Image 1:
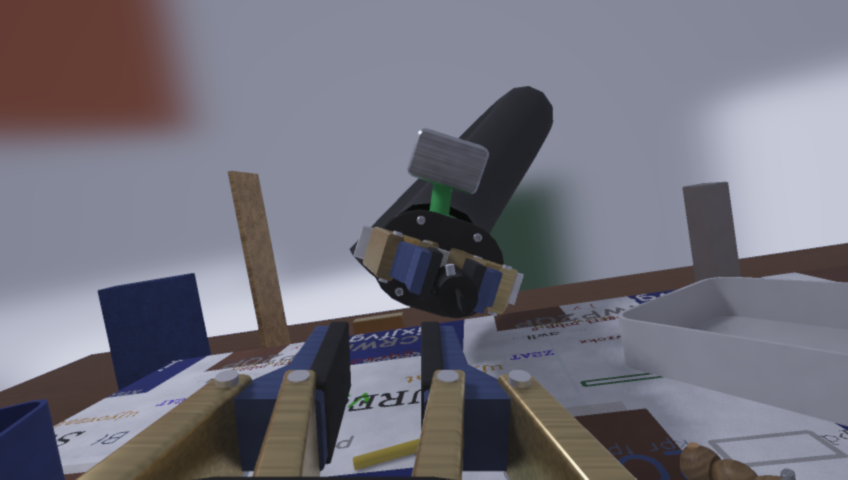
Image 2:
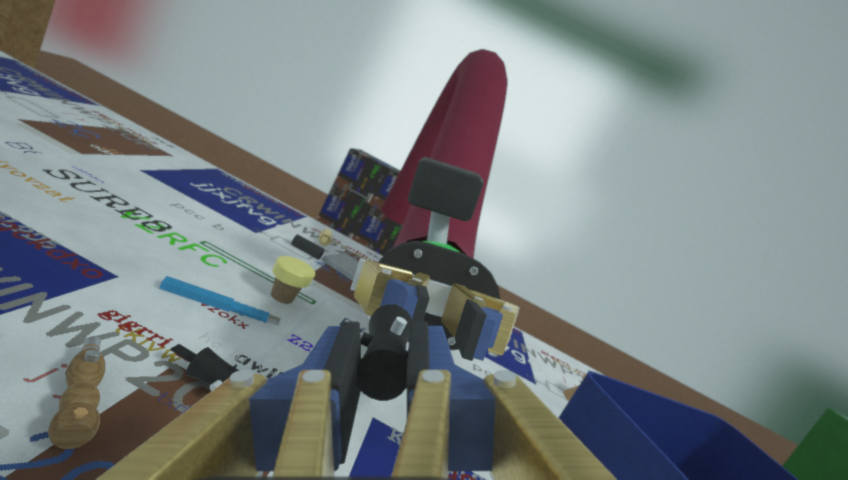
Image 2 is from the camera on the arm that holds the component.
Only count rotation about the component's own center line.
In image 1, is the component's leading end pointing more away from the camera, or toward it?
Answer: Toward
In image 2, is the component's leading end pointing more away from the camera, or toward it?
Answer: Away
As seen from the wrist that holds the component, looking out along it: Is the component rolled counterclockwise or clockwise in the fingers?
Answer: Clockwise
